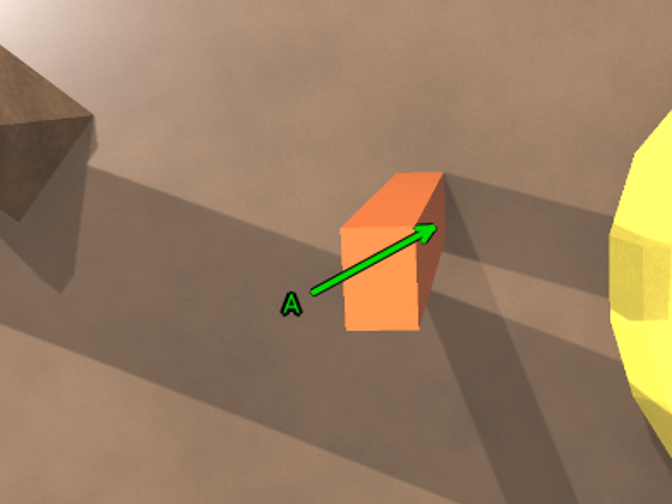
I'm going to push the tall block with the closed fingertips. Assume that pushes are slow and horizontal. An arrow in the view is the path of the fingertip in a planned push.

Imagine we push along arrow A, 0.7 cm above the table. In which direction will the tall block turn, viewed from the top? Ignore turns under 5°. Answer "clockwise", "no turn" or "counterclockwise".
counterclockwise
